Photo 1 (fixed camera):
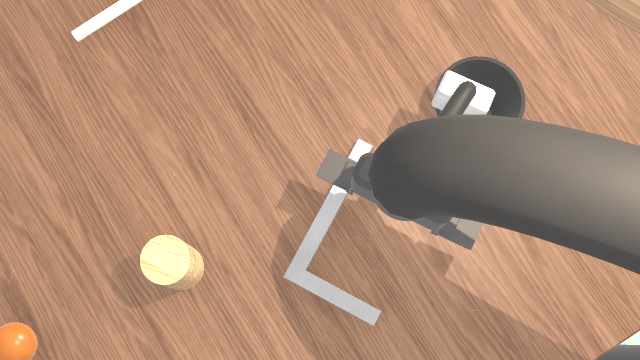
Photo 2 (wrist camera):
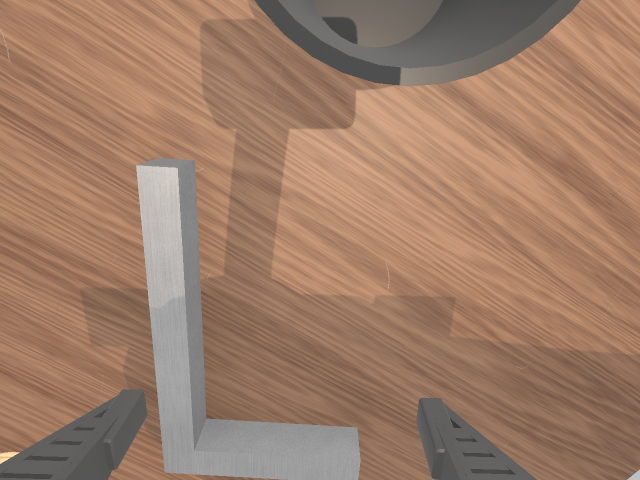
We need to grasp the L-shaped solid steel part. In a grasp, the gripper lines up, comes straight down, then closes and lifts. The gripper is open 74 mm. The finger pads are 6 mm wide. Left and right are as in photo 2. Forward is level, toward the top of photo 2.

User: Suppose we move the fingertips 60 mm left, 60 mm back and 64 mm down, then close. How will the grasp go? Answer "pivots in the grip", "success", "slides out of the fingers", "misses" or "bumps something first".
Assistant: success

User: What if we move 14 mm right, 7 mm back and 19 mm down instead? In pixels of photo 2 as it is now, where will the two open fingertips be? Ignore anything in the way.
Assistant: [219, 378] and [446, 385]

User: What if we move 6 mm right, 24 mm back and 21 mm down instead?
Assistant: [199, 414] and [415, 420]

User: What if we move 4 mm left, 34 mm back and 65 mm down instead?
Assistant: [209, 361] and [371, 365]
